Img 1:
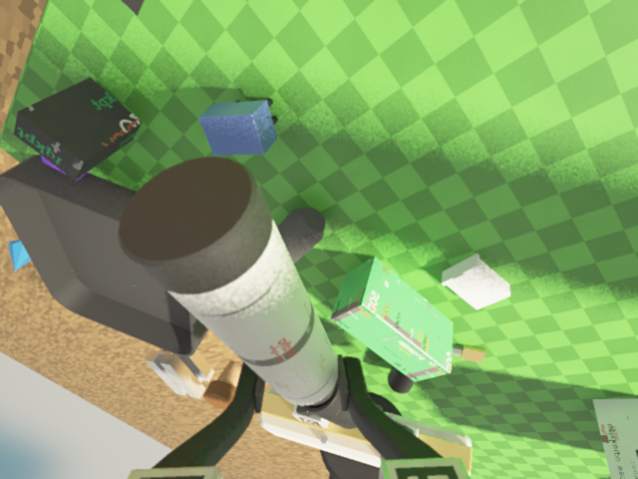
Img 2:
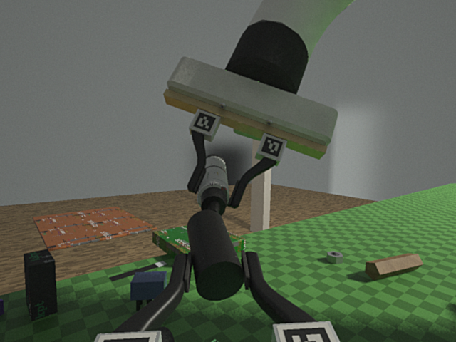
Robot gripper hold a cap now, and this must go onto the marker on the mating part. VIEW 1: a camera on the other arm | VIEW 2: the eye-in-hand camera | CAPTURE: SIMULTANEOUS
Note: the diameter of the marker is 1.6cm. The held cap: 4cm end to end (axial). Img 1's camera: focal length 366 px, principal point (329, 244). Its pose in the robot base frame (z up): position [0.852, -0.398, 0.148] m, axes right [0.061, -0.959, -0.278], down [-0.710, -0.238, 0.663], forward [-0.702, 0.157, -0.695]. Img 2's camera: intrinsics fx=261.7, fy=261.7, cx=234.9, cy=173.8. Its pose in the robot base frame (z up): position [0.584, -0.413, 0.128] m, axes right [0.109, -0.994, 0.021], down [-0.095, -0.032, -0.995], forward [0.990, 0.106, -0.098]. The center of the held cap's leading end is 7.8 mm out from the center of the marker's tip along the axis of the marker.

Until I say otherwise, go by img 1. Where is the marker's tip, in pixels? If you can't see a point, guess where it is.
(319, 389)

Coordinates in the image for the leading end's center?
(315, 384)

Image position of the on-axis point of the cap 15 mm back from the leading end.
(330, 393)

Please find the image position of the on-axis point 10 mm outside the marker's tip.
(325, 396)

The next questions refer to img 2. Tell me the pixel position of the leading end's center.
(205, 225)

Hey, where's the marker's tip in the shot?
(213, 214)

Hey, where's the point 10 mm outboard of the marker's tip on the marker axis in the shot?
(213, 222)

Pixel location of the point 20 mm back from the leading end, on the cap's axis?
(211, 249)

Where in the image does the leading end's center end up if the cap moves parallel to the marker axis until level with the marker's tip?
(205, 218)

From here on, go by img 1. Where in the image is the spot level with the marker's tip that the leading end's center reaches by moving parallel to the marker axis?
(311, 378)

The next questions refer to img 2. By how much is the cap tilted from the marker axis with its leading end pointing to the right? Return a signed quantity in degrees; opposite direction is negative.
-11

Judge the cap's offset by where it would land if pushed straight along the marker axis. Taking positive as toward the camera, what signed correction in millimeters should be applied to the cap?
+3.0 mm

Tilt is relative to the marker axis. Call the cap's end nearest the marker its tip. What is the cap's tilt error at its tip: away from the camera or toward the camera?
The tip is off by 4° toward the camera.

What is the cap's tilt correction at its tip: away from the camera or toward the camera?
The tip needs 4° away from the camera.
